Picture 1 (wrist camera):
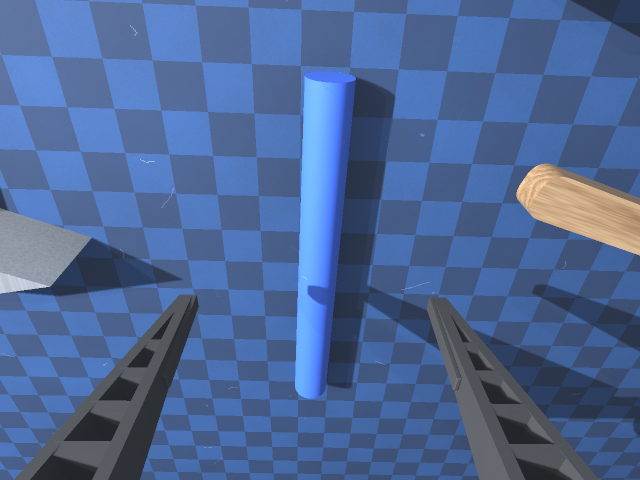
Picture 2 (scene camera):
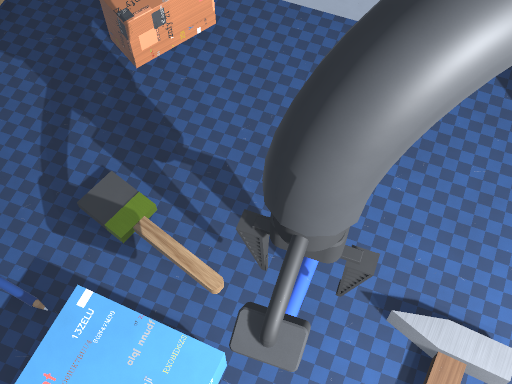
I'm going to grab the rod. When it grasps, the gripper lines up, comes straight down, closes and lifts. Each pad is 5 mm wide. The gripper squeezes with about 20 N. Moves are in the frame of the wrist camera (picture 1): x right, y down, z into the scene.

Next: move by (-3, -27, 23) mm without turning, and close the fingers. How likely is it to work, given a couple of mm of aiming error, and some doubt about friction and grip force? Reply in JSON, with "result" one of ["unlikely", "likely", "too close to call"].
{"result": "too close to call"}

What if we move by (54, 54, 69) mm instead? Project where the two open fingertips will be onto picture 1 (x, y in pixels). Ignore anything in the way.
(352, 391) and (501, 392)

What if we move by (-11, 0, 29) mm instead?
(191, 289) and (378, 291)

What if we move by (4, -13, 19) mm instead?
(223, 257) and (423, 260)
